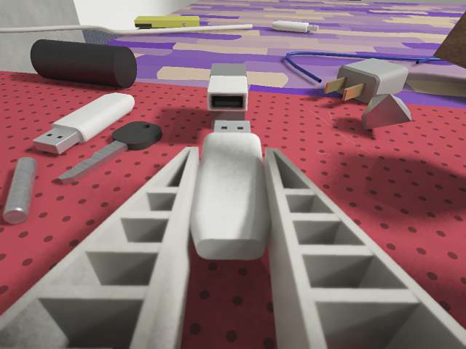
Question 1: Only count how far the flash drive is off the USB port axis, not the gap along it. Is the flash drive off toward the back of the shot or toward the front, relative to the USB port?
Toward the back
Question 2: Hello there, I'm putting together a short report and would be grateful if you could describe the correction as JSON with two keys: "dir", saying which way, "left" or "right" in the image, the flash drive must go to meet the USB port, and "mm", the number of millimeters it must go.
{"dir": "left", "mm": 2}
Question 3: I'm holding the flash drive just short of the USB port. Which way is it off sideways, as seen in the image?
Right.
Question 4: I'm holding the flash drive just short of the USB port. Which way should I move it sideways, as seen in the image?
Left.
